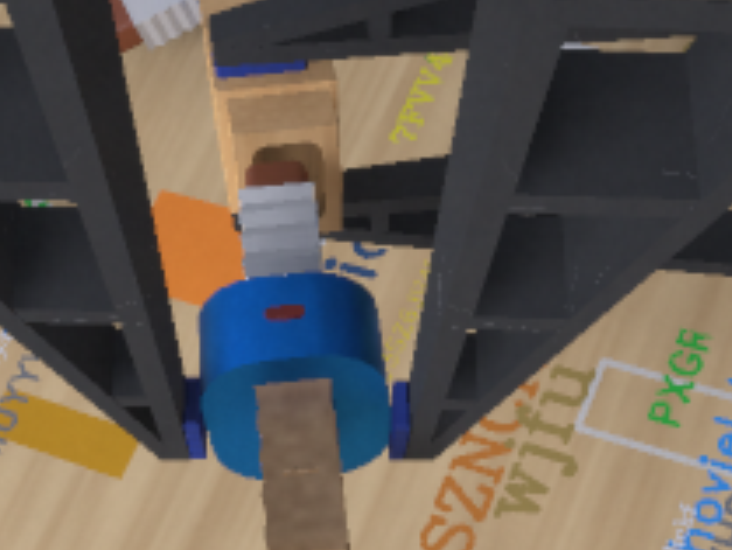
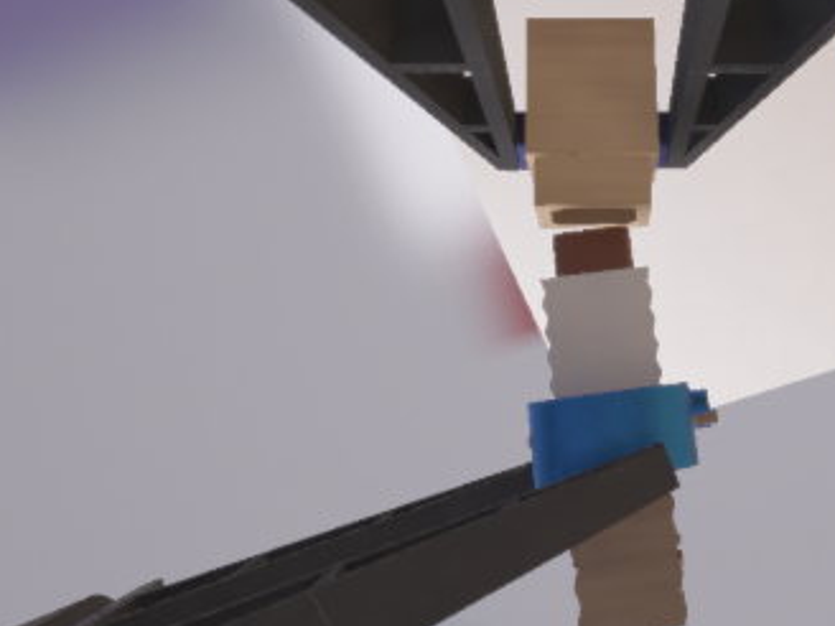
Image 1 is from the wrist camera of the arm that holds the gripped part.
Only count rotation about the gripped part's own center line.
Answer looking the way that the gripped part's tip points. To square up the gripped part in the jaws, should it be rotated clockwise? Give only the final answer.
yes
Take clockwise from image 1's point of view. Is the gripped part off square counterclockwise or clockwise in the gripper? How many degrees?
counterclockwise, 5.3 degrees
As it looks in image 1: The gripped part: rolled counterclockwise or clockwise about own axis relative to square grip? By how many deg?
counterclockwise, 5.3 degrees
